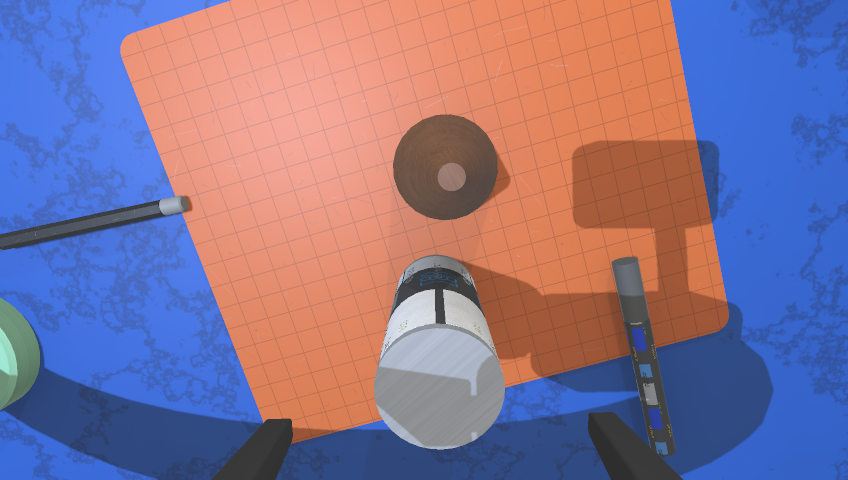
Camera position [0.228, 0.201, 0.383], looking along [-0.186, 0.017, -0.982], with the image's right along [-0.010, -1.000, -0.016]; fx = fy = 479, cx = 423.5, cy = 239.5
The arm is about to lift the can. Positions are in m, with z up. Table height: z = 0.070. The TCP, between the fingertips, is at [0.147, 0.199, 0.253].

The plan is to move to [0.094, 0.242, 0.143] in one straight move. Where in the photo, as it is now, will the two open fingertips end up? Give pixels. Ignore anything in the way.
[278, 400] and [439, 397]

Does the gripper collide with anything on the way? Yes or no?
Yes

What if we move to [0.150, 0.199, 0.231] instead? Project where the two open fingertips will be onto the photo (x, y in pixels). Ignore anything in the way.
[312, 382] and [569, 376]

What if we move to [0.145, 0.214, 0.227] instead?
[271, 393] and [521, 388]

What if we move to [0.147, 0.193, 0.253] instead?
[311, 427] and [608, 422]

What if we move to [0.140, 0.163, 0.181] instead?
[419, 351] and [617, 346]

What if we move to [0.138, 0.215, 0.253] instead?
[242, 456] and [532, 451]

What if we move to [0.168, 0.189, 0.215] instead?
[345, 318] and [584, 312]

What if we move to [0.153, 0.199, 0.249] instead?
[295, 403] and [584, 397]

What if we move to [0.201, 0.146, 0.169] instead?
[455, 211] and [653, 206]
